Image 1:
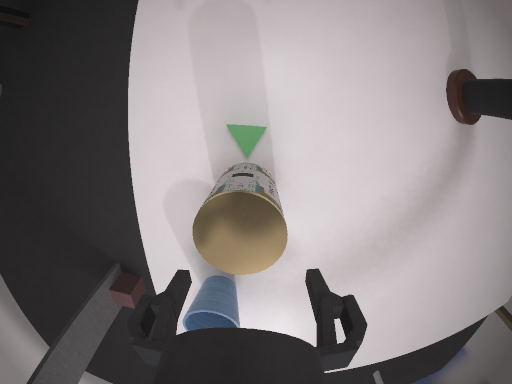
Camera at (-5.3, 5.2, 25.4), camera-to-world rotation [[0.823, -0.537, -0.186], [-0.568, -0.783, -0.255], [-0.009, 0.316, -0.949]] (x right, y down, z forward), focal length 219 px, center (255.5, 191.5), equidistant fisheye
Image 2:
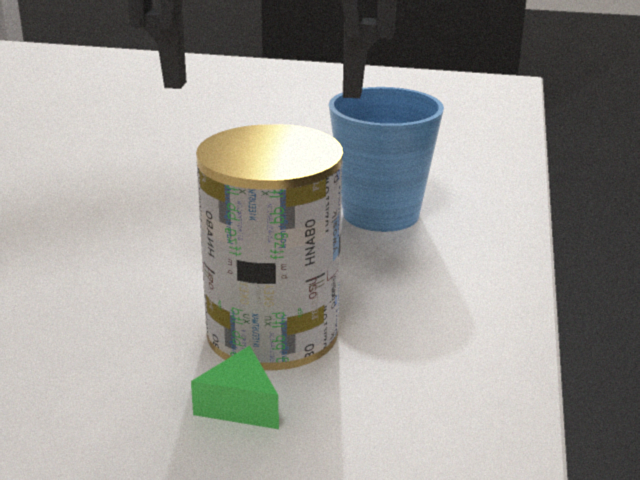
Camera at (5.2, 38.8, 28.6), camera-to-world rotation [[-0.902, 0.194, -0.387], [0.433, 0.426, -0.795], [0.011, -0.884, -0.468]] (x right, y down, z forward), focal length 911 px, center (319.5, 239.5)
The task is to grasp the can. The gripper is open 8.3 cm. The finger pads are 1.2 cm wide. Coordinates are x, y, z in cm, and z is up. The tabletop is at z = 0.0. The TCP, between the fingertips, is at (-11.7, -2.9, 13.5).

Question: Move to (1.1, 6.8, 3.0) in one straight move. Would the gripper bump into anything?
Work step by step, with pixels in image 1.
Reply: Path of the gripper's tip: (247, 278) to (301, 76)
Height above the table: 13.5 cm to 3.0 cm
After 4.8 cm, a finger hits the can at (207, 208).
Answer: Yes

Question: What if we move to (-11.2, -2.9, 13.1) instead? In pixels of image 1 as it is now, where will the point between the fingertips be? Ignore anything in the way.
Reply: (253, 271)

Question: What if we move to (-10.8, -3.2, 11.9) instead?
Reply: (261, 262)

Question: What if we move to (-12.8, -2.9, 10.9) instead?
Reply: (238, 262)

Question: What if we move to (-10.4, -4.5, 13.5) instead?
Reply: (276, 284)

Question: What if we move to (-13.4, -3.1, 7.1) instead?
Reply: (238, 243)

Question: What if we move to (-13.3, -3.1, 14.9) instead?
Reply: (230, 301)

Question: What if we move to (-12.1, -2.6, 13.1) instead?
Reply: (241, 274)

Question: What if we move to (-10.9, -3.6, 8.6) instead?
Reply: (261, 243)
